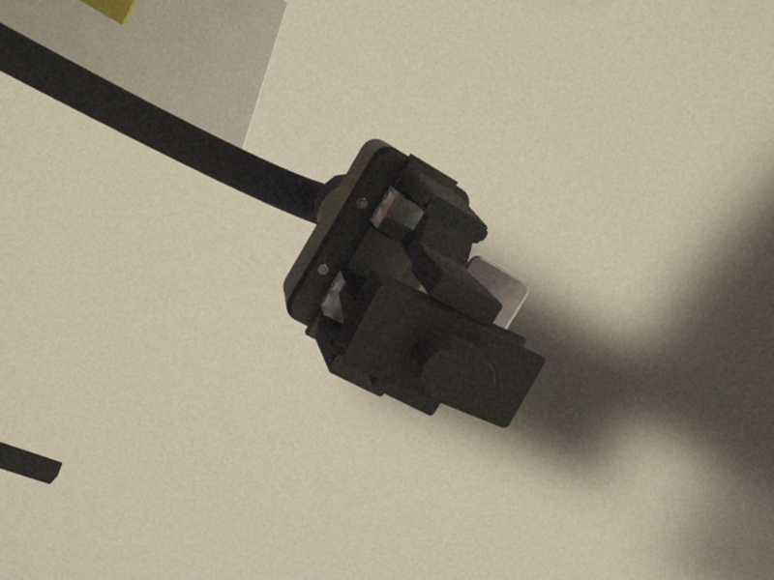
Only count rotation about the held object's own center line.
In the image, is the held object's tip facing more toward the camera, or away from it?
Toward

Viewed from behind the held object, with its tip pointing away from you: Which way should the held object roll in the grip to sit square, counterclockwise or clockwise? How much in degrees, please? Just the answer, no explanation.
4° counterclockwise

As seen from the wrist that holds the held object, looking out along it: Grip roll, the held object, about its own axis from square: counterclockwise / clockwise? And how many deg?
4° clockwise

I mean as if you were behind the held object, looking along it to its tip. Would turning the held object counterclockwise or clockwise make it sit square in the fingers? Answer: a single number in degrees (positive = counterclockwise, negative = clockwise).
+4
